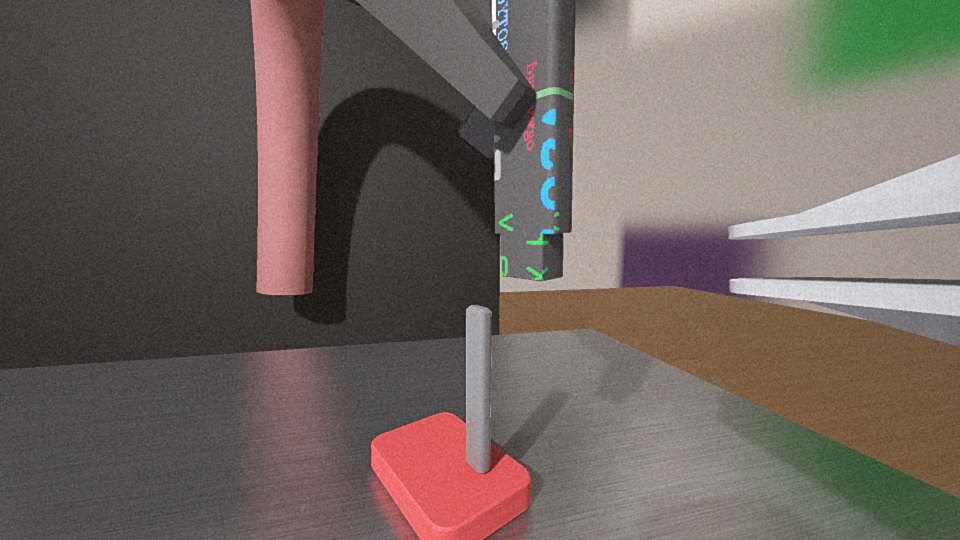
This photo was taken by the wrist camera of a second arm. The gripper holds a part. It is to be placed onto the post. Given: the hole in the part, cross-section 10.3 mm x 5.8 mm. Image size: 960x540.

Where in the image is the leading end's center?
(531, 276)
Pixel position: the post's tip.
(478, 306)
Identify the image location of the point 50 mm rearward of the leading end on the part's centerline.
(531, 76)
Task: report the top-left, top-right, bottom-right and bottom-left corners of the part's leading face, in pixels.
(500, 276), (522, 272), (564, 277), (541, 281)
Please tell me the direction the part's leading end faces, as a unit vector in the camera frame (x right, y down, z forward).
[0.02, 0.99, 0.14]
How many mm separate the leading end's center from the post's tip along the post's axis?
12.2 mm
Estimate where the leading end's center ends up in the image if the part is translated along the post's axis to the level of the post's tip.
(530, 321)
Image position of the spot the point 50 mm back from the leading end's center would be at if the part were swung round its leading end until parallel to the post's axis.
(535, 79)
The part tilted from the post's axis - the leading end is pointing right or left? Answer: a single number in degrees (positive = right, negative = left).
1
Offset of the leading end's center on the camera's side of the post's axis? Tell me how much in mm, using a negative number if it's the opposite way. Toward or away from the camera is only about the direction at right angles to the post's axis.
18.1
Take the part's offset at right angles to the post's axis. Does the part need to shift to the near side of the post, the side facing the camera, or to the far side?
far
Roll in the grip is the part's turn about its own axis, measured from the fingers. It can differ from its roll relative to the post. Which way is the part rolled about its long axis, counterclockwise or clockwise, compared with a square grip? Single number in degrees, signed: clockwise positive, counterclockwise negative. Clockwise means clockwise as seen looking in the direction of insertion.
4
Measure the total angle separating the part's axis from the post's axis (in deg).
2°
